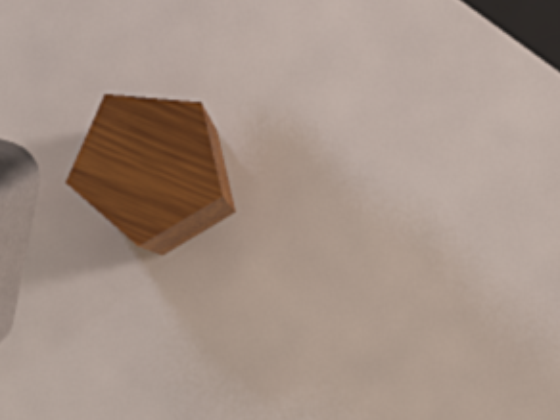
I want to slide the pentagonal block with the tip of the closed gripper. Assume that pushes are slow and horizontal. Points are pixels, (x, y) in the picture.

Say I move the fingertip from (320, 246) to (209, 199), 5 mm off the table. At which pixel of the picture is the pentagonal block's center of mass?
(158, 174)

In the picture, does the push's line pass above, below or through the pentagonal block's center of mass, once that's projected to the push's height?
Through it

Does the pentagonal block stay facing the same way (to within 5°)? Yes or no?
Yes
